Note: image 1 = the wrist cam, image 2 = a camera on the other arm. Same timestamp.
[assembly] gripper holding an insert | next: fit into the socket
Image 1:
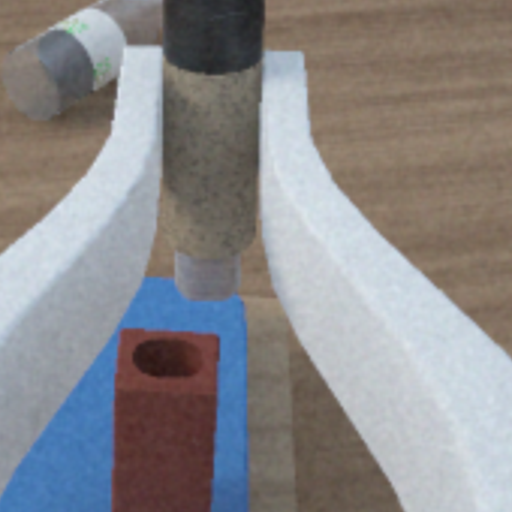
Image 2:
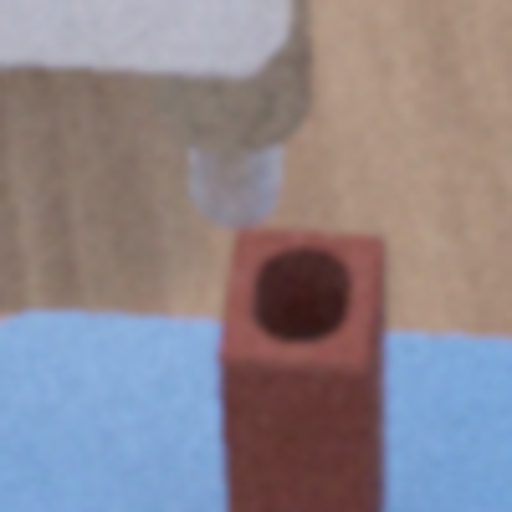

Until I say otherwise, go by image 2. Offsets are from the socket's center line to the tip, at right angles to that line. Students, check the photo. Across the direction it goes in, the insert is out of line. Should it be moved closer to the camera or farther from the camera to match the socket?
Farther
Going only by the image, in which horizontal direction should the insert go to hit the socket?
Rightward
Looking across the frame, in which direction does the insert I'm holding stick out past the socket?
To the left.
